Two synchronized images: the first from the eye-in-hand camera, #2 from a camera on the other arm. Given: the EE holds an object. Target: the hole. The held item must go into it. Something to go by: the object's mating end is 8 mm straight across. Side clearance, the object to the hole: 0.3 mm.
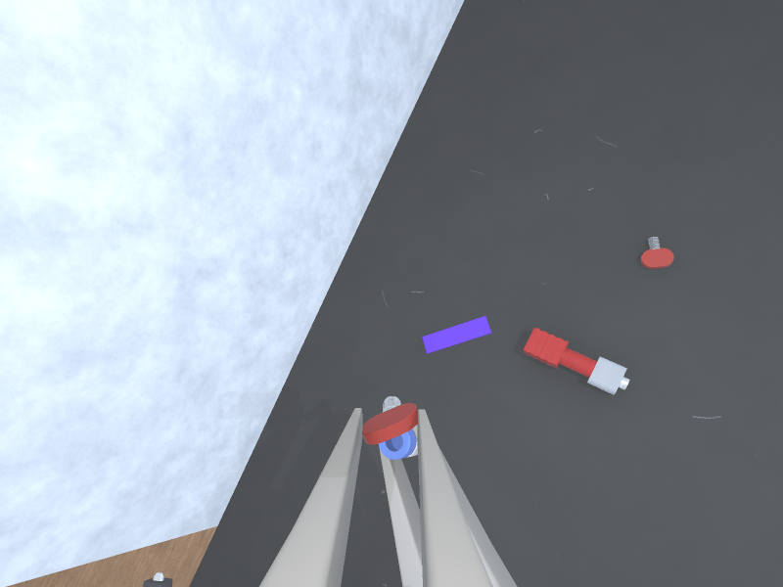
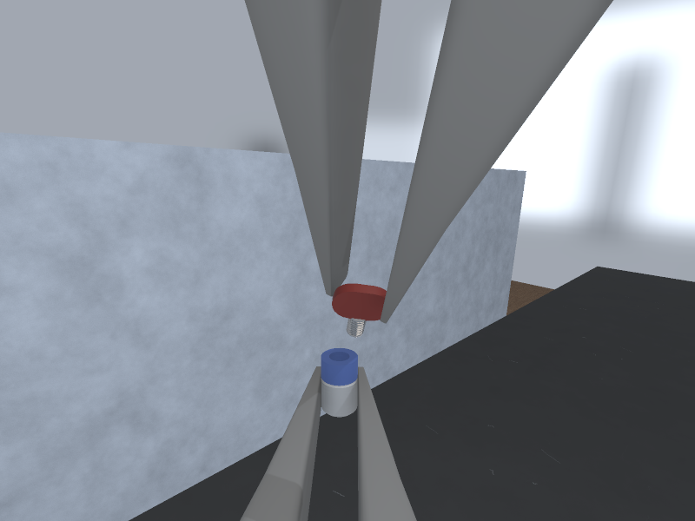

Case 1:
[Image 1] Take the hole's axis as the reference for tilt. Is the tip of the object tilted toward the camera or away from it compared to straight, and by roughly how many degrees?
Away from the camera, 19°
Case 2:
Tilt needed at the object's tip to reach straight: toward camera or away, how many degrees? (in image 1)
Toward, 19°
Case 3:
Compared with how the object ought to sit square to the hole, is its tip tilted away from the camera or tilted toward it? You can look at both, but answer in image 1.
Away from the camera
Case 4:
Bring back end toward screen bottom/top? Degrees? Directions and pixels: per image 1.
Toward screen top, 25°
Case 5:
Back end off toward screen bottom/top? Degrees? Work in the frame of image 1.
Toward screen bottom, 25°
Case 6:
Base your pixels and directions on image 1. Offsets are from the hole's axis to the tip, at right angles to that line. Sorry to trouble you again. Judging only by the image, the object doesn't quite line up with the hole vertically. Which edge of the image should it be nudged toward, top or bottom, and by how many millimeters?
Bottom, 15.9 mm
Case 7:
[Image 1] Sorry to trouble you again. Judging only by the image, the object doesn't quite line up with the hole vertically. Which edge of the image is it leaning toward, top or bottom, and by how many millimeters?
Top, 15.9 mm
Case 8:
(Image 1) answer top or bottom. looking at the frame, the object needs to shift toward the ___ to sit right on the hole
bottom
